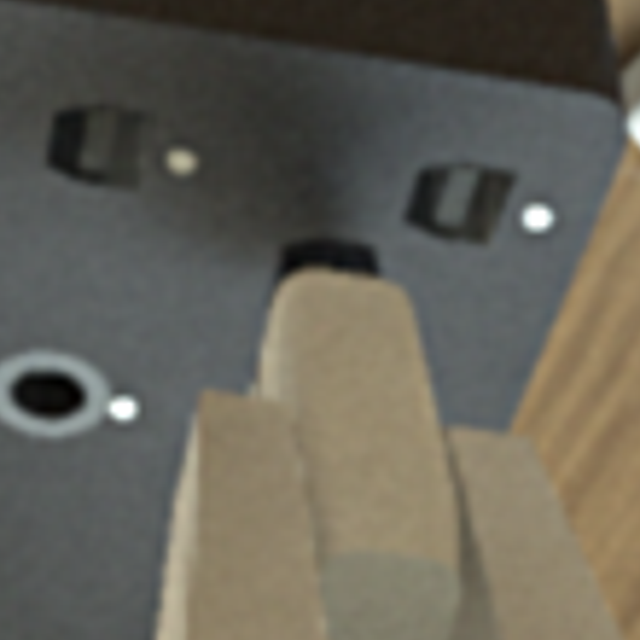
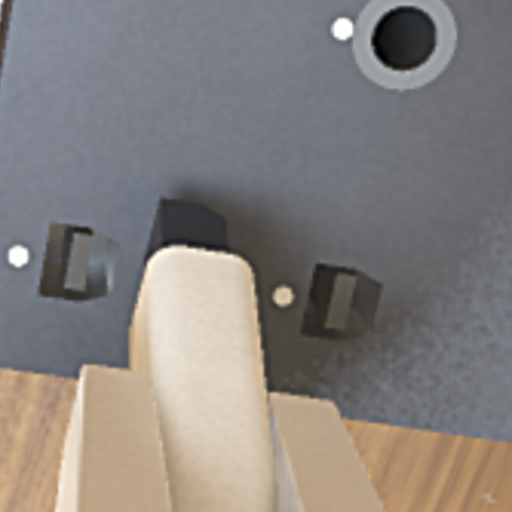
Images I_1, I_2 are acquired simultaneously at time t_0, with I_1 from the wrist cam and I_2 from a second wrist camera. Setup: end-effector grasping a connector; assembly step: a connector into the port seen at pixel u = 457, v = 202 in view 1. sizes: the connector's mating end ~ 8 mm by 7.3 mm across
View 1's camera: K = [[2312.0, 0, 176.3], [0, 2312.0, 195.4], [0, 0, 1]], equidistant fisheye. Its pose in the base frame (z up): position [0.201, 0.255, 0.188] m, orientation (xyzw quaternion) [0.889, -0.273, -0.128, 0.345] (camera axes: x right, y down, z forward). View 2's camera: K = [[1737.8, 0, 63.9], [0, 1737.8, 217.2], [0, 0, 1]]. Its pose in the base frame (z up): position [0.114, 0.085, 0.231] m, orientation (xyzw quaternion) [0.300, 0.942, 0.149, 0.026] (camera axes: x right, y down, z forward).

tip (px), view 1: (319, 280)
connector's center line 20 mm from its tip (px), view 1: (339, 404)
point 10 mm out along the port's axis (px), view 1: (463, 290)
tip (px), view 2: (185, 232)
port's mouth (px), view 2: (79, 264)
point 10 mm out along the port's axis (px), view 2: (84, 295)
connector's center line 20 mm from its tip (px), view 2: (193, 353)
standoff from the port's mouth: 0.004 m
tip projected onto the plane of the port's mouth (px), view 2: (181, 219)
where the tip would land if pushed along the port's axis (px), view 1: (319, 242)
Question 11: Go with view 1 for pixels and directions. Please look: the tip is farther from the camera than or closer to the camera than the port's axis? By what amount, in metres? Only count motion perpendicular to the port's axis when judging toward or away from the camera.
0.004 m farther
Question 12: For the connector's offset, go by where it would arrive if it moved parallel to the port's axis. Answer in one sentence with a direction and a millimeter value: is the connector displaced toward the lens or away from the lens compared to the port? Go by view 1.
It is displaced 4 mm away from the lens.
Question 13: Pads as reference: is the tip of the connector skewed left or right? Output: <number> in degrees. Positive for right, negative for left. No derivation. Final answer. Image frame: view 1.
0
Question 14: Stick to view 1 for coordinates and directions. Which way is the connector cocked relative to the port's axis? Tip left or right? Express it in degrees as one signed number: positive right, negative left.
-5
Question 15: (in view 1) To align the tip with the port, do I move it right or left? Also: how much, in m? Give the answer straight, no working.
0.011 m right
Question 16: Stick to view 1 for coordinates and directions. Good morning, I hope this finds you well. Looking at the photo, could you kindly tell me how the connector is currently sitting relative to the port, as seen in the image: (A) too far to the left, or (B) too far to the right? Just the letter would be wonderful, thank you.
A
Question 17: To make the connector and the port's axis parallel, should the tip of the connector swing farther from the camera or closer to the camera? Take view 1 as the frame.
closer
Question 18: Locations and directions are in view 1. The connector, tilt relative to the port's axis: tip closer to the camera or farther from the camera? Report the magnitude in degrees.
18 degrees farther
